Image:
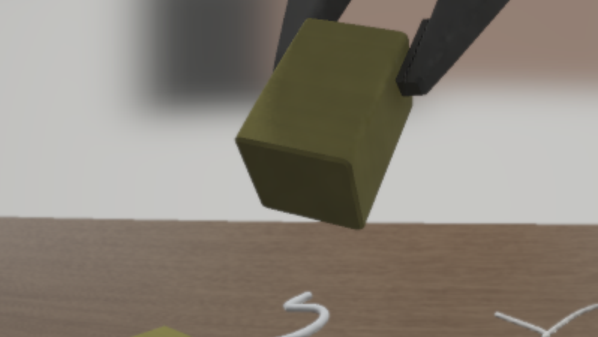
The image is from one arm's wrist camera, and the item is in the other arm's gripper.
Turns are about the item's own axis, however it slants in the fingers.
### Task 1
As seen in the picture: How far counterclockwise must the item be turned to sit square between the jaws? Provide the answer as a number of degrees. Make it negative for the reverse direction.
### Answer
14.6
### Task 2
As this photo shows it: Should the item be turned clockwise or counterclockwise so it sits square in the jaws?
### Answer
counterclockwise
